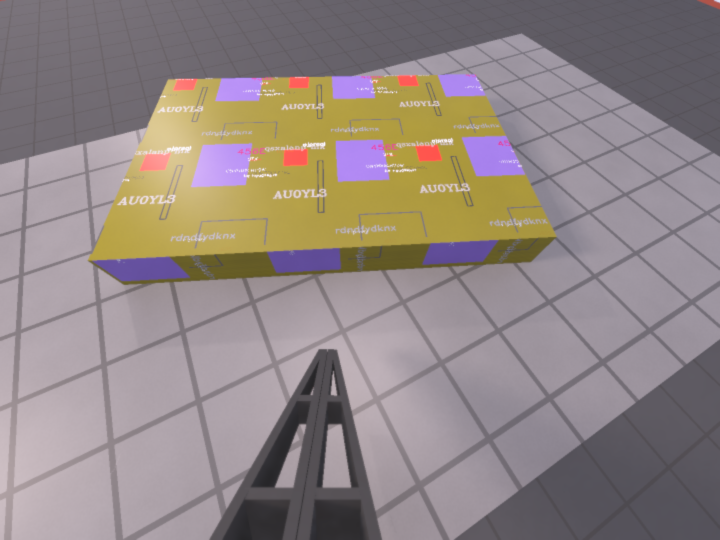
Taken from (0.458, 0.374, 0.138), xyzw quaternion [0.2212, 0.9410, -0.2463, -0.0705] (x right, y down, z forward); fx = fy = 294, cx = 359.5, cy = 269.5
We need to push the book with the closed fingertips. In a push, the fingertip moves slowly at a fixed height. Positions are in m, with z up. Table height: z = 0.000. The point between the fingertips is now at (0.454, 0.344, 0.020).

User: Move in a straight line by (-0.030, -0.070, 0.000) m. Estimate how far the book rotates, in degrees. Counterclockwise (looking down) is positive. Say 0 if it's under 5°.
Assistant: 0

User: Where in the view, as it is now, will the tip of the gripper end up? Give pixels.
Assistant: (325, 207)
